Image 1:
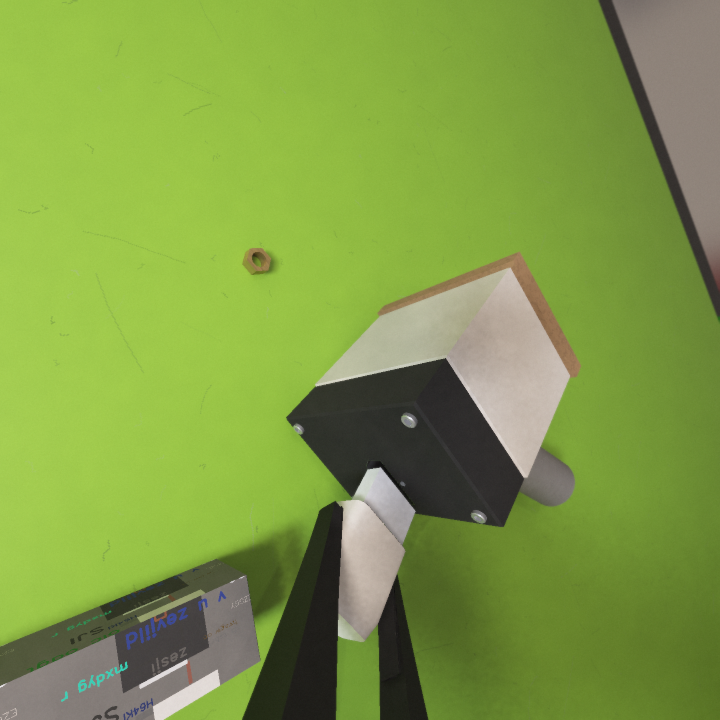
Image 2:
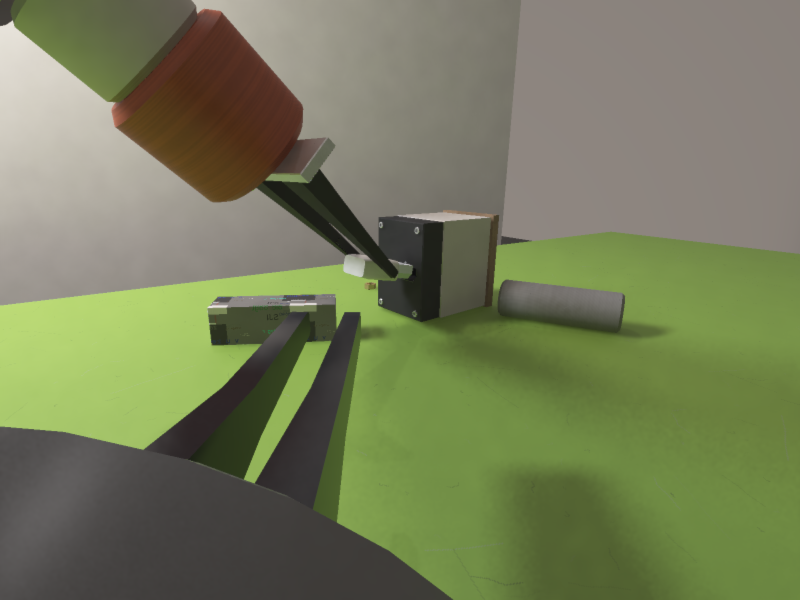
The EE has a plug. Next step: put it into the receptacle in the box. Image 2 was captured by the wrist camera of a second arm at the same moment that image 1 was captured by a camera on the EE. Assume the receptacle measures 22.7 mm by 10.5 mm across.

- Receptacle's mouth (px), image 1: (387,482)
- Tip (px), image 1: (387,490)
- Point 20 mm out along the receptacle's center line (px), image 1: (357,527)
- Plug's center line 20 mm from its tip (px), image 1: (365,539)
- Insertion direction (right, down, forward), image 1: [0.55, -0.61, 0.57]
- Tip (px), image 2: (402,269)
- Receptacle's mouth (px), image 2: (405,273)
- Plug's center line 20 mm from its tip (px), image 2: (381,268)
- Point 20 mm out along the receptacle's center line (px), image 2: (385,276)
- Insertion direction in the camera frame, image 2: [0.76, -0.17, 0.63]
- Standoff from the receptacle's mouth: 4 mm
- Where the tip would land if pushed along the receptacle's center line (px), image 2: (405,269)
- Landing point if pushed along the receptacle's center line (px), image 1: (393,482)
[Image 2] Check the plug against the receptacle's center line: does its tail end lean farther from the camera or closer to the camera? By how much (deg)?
3.9 degrees closer
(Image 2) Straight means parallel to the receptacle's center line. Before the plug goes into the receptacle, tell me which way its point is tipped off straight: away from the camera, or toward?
Away
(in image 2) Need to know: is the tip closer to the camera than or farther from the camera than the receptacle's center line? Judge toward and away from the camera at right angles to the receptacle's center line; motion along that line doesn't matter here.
Closer
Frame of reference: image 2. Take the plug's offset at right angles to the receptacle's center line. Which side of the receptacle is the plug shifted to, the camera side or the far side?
The camera side, 1 mm.
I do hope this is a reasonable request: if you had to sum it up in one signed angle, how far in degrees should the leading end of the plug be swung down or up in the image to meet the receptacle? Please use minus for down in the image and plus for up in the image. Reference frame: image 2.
+10.4°
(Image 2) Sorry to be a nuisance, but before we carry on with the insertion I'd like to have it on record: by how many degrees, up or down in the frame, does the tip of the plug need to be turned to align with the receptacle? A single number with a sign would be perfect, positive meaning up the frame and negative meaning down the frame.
+10.4°
